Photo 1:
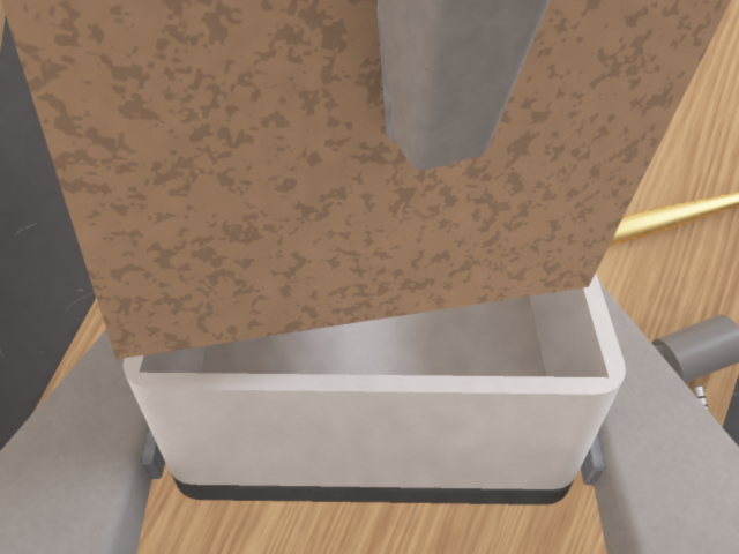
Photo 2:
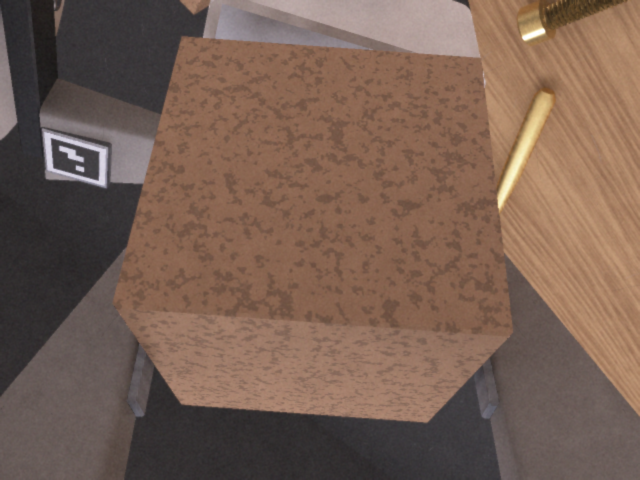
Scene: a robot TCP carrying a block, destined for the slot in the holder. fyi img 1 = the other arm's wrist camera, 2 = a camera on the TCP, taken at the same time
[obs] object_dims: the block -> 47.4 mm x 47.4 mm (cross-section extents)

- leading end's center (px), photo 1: [320, 172]
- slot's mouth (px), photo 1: [373, 218]
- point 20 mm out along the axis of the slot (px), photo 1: [375, 77]
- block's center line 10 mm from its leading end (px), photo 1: [323, 100]
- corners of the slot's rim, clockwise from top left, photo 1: [217, 113], [533, 115], [609, 377], [138, 372]
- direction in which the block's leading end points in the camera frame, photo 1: [-0.08, 0.68, 0.73]
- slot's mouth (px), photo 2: [314, 137]
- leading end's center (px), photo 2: [324, 142]
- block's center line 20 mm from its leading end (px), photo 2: [317, 230]
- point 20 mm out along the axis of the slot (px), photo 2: [311, 212]
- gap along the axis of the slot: 7.3 mm
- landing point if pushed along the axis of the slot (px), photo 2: [324, 115]
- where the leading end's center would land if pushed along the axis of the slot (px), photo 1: [323, 218]
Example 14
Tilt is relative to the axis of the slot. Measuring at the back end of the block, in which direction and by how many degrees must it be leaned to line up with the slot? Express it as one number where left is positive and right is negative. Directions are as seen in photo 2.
-2°
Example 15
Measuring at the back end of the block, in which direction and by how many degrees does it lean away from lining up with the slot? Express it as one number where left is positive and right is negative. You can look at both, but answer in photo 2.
+2°
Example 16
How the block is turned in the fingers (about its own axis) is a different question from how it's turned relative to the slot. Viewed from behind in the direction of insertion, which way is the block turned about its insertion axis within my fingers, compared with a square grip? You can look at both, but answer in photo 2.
Clockwise
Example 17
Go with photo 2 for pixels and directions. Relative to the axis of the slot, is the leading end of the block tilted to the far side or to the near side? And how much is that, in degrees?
near side, 5°
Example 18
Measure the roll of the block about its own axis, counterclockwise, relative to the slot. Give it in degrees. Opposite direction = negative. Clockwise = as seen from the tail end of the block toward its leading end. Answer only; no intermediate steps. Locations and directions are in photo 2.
16
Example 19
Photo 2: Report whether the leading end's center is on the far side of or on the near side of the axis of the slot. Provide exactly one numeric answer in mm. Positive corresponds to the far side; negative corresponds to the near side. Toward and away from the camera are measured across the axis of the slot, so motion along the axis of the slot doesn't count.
-6.2
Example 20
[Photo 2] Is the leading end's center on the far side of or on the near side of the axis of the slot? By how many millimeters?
near side, 6.2 mm
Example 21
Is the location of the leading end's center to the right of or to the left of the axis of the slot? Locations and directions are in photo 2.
right
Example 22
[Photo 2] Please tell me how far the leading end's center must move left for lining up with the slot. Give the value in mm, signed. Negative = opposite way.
1.9
